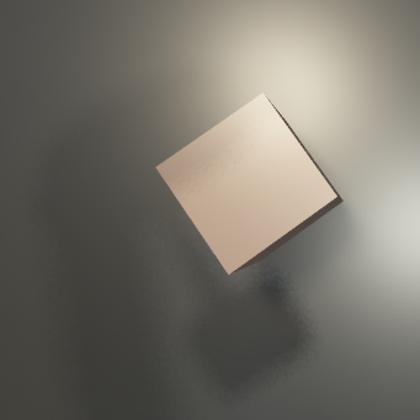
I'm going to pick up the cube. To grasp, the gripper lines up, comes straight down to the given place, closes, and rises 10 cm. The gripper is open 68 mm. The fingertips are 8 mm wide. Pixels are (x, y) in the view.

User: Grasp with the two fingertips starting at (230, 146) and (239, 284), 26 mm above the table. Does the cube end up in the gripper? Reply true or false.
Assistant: false
